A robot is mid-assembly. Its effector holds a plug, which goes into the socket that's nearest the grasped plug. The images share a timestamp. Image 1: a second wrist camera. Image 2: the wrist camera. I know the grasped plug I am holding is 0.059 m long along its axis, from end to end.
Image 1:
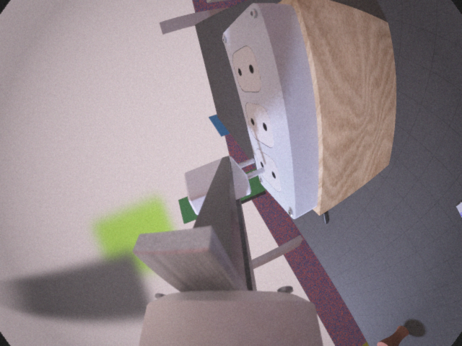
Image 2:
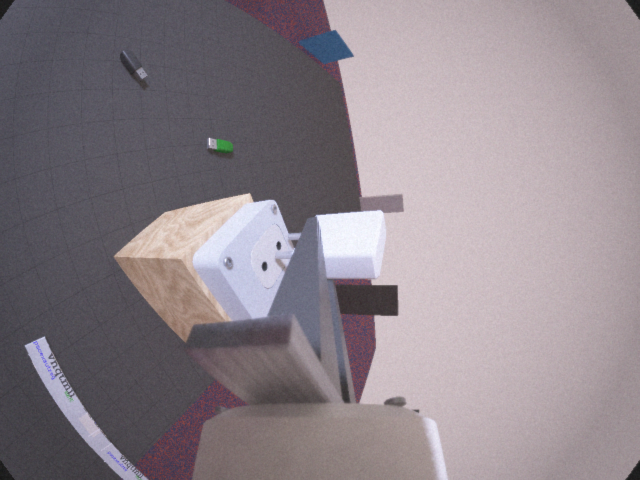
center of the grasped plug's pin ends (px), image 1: (258, 164)
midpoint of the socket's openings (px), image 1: (267, 169)
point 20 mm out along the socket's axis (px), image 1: (243, 179)
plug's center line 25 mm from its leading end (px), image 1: (230, 176)
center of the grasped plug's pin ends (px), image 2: (283, 245)
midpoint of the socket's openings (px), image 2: (272, 255)
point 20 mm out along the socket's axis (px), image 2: (302, 255)
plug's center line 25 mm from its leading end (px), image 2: (320, 244)
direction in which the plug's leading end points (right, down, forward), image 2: [-0.92, 0.04, 0.39]
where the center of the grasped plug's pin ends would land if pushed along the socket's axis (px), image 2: (279, 245)
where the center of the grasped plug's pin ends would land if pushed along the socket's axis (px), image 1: (261, 163)
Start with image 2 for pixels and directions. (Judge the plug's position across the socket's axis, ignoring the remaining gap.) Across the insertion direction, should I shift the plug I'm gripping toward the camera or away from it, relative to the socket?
I should shift it toward the camera.
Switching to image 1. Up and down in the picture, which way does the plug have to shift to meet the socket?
Down
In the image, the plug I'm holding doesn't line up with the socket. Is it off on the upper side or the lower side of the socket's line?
upper
